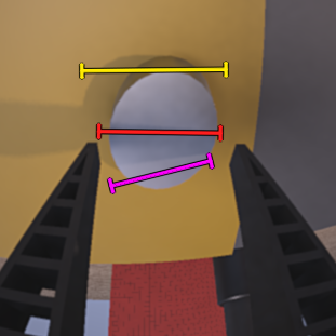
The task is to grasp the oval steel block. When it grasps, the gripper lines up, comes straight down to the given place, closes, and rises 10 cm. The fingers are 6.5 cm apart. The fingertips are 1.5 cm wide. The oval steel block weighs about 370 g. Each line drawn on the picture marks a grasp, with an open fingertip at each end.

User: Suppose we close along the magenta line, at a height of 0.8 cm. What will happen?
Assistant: It slips out as the fingers close.
